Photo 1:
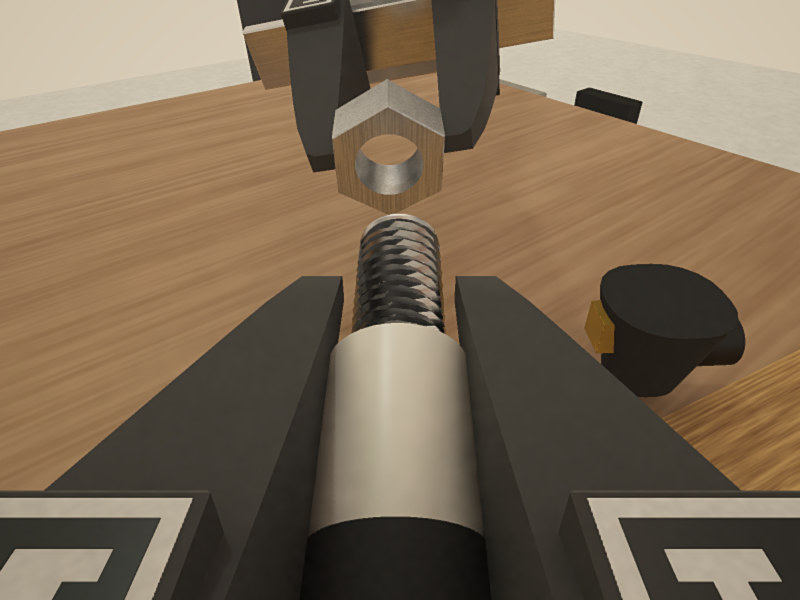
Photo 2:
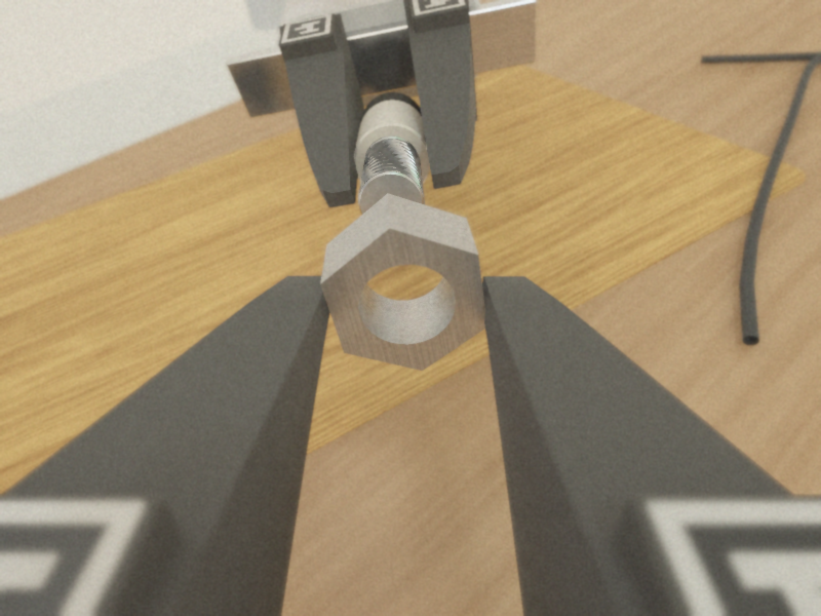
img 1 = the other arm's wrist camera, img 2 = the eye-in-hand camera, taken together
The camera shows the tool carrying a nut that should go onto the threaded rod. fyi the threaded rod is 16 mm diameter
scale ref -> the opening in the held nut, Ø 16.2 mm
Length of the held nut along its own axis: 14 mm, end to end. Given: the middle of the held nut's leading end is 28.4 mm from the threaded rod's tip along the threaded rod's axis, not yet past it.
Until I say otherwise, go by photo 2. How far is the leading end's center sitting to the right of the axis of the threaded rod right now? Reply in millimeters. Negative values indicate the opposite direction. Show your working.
Leading end at [403, 265], threaded rod at [391, 204]
Gap along the axis ≈ 28.4 mm
Pushed straight on, it lands at [402, 204]
Its miss has a component of 11.4 px to the right
Scale that way ≈ 4.26 px/mm
Offset = 11.4 / 4.26 = 2.7 mm
Answer: 2.7

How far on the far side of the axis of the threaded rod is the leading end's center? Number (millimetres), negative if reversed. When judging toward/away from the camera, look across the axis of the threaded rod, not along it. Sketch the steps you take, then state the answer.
Photo 2: leading end at [403, 265], threaded rod at [391, 204]
Photo 1: leading end at [389, 166], threaded rod at [399, 243]
Let g be the gap along the axis, d the offset away from photo 2's camera, and s the offset to the right in photo 2
s ≈ 2.7 mm
In photo 2 it looks 11.2 mm out along the axis: 0.39 g + 0.92 d - 0.03 s = 11.2
In photo 1 it looks 18.2 mm out along the axis: 0.66 g - 0.73 d - 0.16 s = 18.2
Solving: g = 28.5 mm, d = 0.2 mm
Answer: 0.2

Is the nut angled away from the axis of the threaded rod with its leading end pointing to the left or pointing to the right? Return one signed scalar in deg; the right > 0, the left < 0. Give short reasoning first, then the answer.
Leading end at [403, 265]
10 mm back along its center line: [406, 294]
If it were straight, that would be at [404, 294]
The difference has a component of 2.1 px to the right
At about 5.79 px/mm, that's 2.1 / 5.79 = 0.4 mm
Its rear end leans asin(0.4 / 10) = 2° that way, so its leading end points to the left
Answer: -2
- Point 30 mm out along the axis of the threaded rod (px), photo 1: [400, 159]
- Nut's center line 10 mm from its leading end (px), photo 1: [388, 144]
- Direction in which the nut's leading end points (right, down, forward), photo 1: [0.03, 0.72, -0.69]
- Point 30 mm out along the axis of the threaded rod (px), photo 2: [389, 268]
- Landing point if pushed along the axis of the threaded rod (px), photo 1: [386, 246]

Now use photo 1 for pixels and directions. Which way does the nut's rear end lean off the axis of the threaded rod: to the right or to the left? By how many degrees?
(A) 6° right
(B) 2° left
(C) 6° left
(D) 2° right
B

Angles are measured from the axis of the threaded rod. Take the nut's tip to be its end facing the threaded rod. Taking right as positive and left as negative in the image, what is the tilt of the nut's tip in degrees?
2°
